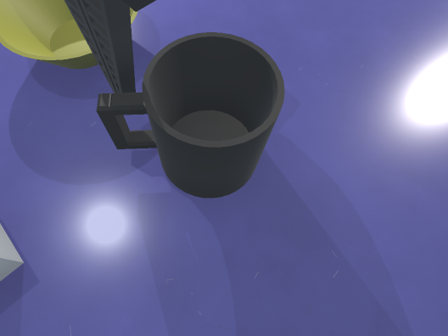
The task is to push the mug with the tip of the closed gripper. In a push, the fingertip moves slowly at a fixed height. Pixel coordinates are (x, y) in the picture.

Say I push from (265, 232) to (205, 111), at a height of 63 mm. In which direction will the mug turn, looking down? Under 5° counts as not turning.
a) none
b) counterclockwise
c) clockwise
a
